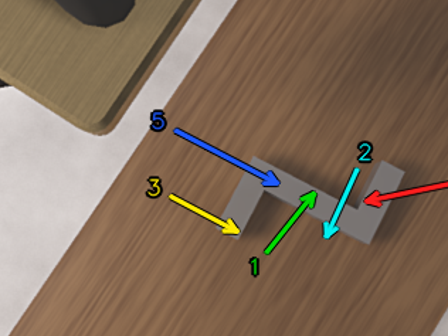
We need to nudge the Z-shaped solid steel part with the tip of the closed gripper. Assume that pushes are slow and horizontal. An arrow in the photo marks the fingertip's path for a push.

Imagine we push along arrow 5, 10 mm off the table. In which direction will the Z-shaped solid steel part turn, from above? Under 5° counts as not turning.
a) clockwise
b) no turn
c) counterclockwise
b
